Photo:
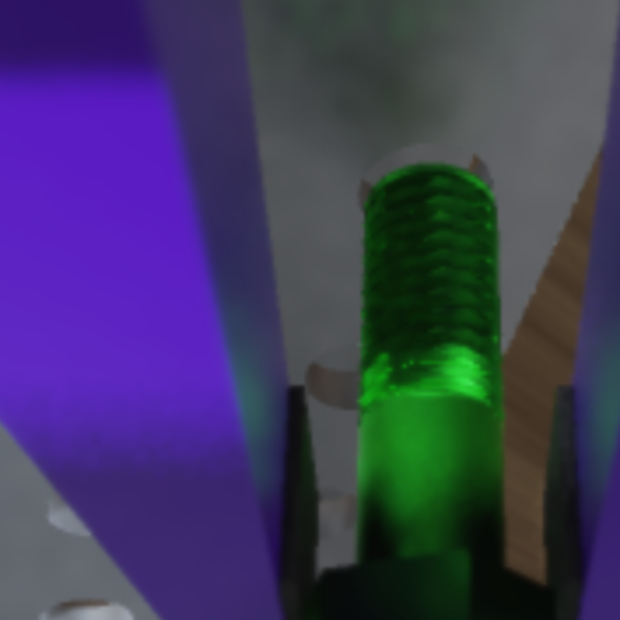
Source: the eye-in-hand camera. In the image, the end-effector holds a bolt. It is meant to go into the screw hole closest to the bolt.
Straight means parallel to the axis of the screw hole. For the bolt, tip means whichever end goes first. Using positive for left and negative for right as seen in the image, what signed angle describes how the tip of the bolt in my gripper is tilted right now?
-7°
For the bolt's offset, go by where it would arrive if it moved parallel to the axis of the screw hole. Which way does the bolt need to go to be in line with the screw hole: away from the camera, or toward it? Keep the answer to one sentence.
It needs to go away from the camera.
